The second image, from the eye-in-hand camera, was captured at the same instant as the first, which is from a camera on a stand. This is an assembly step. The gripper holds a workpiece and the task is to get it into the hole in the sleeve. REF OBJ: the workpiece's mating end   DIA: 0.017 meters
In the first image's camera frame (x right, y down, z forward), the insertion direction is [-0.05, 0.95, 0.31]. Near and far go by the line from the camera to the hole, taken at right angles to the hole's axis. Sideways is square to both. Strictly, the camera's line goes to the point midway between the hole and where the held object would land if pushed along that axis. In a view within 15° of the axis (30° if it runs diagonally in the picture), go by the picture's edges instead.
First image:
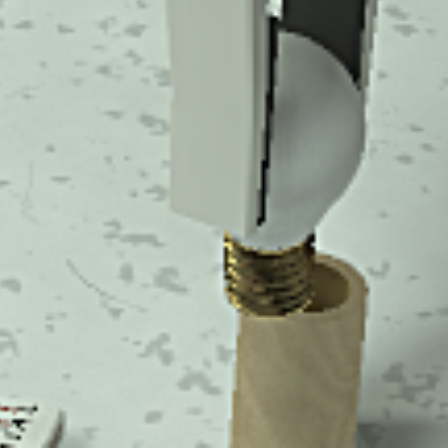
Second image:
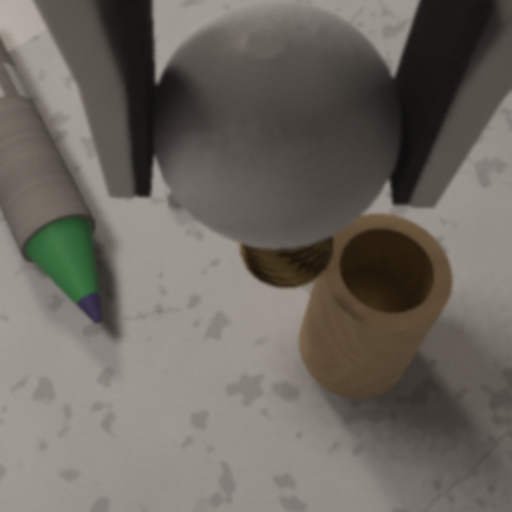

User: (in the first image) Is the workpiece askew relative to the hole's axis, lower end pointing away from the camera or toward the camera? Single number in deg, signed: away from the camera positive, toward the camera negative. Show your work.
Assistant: If it were straight, the workpiece would be seen about 56° from end-on
It's seen about 49° from end-on
Its rear end leans 56 - 49 = 7° toward the camera, so its lower end points away from the camera
Final answer: +7

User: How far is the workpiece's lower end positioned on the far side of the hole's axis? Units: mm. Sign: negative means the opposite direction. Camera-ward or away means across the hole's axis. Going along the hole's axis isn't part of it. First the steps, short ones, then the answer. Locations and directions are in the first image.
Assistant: The first image: lower end at (269, 291), hole at (304, 285)
The second image: lower end at (286, 248), hole at (386, 269)
Let g be the gap along the axis, d the offset away from the first image's camera, and s the offset to the right in the first image
s ≈ -6.6 mm
In the first image it looks -1.7 mm out along the axis: 0.83 g + 0.55 d = -1.7
In the second image it looks -17.2 mm across the axis (right is positive): 0.63 d + 0.77 s = -17.2
Solving: g = 10.7 mm, d = -19.2 mm
Final answer: -19.2
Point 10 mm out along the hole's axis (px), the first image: (308, 241)
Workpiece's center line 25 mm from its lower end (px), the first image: (269, 185)
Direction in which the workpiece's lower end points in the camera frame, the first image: [0.02, 0.91, 0.42]
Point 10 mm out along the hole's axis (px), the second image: (397, 244)
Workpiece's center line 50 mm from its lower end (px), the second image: (268, 70)
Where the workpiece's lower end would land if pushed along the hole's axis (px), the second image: (280, 274)
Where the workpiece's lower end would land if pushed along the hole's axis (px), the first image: (265, 339)
